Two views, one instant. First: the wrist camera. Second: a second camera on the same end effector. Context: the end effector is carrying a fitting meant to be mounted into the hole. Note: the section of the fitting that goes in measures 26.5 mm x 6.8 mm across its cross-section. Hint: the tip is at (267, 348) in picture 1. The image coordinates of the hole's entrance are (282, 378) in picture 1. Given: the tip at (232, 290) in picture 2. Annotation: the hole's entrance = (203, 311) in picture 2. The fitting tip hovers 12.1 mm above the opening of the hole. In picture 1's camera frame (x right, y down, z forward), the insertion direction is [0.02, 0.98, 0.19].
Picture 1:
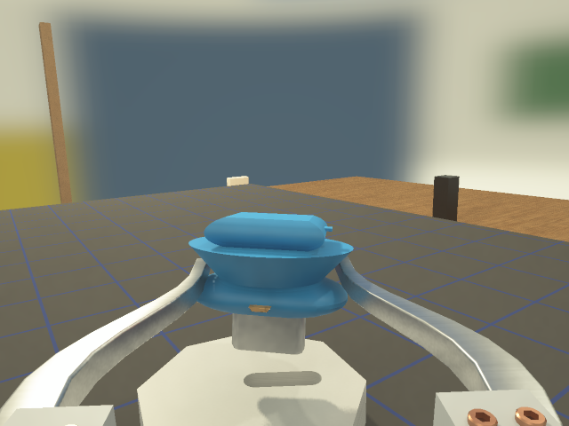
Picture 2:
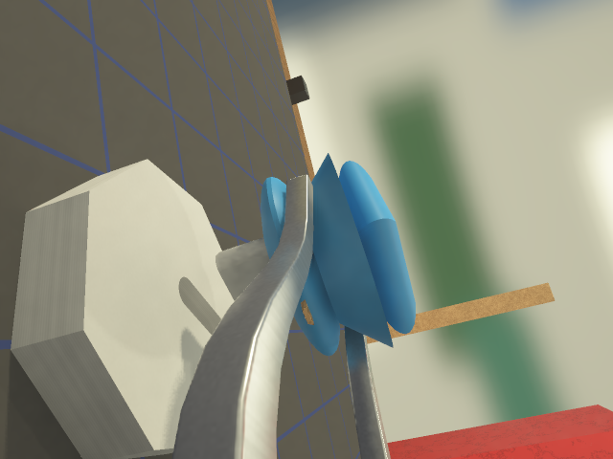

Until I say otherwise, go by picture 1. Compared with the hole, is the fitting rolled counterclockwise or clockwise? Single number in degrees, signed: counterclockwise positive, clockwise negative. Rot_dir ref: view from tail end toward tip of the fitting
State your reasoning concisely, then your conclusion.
Across its tip, its midline runs from (234, 345) to (302, 351)
Matched to the hole, that would run from (233, 347) to (302, 349)
So it's rolled about 10° clockwise
=> -10
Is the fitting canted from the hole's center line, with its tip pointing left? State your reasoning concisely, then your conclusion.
Tip at (267, 348)
30 mm back along its center line: (270, 266)
If it were straight, that would be at (265, 269)
The difference has a component of 5.1 px right
At about 2.85 px/mm, that's 5.1 / 2.85 = 1.8 mm
Its tail end leans asin(1.8 / 30) = 3° that way, so its tip points left
=> yes
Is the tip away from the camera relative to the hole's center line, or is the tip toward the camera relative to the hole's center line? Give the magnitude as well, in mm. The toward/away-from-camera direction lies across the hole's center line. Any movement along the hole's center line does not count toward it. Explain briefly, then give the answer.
Picture 1: tip at (267, 348), hole at (282, 378)
Picture 2: tip at (232, 290), hole at (203, 311)
Let g be the gap along the axis, d the offset away from picture 1's camera, and s the offset to the right in picture 1
s ≈ -5.1 mm
In picture 1 it looks 10.3 mm out along the axis: 0.84 g + 0.54 d + 0.01 s = 10.3
In picture 2 it looks -3.6 mm across the axis (down is positive): -0.75 d + 0.66 s = -3.6
Solving: g = 12.1 mm, d = 0.3 mm
=> 0.3 mm away
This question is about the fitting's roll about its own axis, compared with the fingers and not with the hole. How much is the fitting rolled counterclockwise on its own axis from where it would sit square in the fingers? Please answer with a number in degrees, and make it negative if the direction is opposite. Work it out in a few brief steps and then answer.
Across its tip, its midline runs from (234, 345) to (302, 351)
Square in the fingers, that would run from (233, 347) to (302, 349)
So it's rolled about 9° clockwise
=> -9
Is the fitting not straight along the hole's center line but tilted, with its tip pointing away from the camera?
no
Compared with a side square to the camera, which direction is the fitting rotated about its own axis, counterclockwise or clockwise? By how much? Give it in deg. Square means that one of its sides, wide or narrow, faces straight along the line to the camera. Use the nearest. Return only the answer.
9° clockwise
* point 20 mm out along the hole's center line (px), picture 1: (281, 328)
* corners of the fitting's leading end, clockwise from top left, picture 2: (216, 251), (248, 313), (248, 327), (214, 264)
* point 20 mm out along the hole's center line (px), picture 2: (265, 295)
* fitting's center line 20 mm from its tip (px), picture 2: (298, 269)
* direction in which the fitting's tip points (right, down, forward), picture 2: [-0.95, 0.31, 0.07]
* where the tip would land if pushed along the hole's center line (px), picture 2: (195, 300)
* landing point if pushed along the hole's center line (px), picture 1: (268, 378)
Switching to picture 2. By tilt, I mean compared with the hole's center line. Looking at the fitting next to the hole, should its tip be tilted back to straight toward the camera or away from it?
Its tip should be tilted back away from the camera.
